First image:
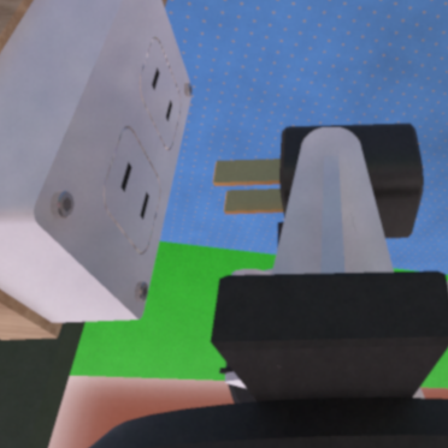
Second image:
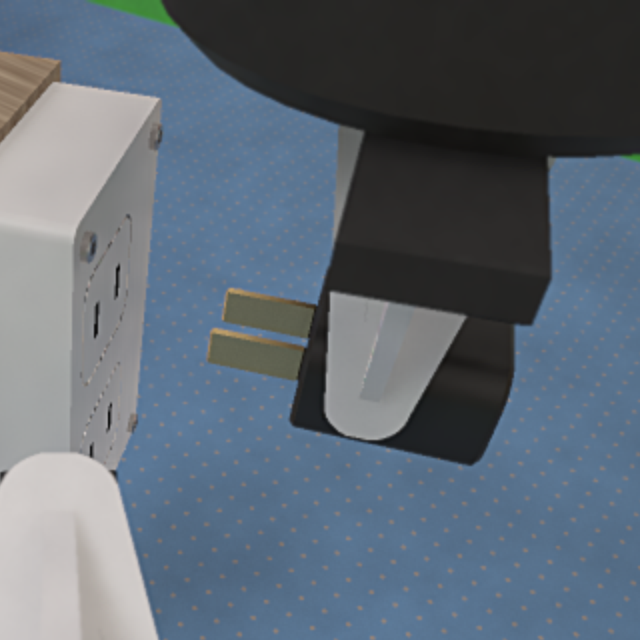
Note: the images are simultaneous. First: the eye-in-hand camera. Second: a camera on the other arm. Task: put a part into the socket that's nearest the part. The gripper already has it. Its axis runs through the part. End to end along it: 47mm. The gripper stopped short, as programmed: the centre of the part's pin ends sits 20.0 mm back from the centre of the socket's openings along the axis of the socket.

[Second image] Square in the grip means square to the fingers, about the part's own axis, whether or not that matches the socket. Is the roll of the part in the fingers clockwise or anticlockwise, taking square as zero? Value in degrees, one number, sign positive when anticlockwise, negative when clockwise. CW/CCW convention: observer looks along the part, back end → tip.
-0.3
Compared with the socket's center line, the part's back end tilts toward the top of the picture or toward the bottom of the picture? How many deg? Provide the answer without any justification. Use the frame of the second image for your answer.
0.0 degrees
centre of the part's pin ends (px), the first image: x=219, y=188
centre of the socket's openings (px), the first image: x=136, y=191
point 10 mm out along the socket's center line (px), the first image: x=177, y=190
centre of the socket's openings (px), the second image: x=107, y=300
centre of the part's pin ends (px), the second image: x=216, y=324
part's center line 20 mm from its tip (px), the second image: x=331, y=347
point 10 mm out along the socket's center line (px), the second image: x=161, y=311
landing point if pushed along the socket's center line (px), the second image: x=107, y=301
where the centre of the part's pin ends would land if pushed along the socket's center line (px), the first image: x=136, y=190
